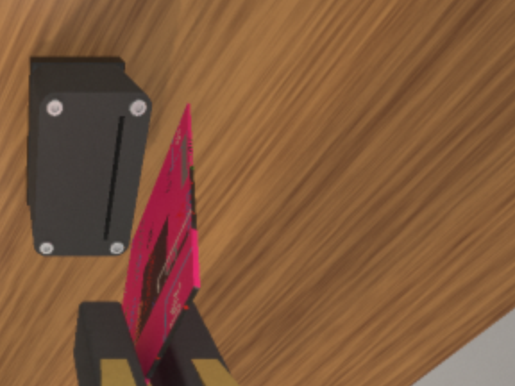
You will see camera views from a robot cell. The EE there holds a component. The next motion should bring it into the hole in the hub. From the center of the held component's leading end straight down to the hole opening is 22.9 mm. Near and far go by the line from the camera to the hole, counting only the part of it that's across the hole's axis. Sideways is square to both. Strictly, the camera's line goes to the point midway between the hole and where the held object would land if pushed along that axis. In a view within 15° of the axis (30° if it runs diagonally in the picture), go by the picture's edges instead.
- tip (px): (158,178)
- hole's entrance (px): (113,183)
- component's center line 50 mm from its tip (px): (149,271)
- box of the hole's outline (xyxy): [103, 116, 124, 239]
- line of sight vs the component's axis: 27°
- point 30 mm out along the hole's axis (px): (132,224)
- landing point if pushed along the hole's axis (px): (139,151)
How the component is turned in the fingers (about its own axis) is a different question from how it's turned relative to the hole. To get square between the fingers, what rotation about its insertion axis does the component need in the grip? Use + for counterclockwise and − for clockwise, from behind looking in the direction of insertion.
9°
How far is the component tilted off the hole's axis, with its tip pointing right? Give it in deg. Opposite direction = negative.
17
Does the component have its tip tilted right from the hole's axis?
yes
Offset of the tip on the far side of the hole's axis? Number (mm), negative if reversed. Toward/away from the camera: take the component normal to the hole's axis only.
-7
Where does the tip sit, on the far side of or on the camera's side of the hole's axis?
camera's side
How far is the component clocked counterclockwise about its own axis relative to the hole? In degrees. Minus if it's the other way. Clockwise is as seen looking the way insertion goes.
-9
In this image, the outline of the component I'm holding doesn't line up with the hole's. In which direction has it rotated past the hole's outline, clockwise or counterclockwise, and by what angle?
Clockwise, 9°.
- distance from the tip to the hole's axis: 16 mm
